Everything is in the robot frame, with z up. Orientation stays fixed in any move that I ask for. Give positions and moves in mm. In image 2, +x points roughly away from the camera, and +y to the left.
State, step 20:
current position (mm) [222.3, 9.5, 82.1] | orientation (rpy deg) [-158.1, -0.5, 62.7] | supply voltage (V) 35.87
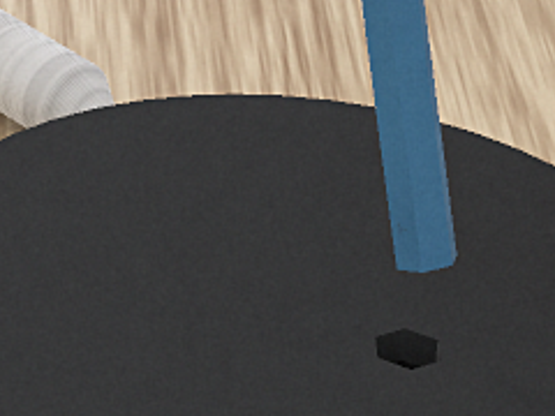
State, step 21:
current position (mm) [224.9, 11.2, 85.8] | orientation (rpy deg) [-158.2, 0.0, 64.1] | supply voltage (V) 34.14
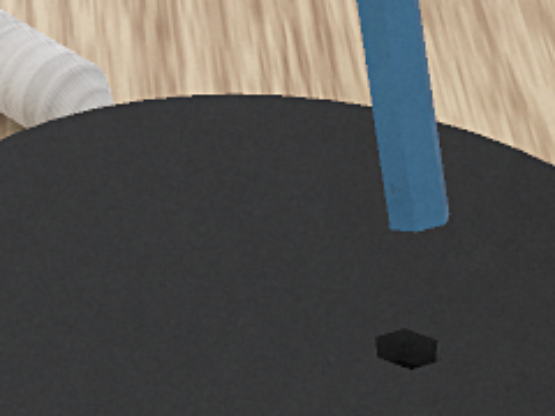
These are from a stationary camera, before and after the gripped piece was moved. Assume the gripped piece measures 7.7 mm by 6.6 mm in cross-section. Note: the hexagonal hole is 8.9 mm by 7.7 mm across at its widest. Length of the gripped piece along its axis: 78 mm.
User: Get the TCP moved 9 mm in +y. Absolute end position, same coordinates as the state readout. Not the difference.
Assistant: [224.9, 20.2, 85.8]

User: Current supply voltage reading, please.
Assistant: 34.14 V
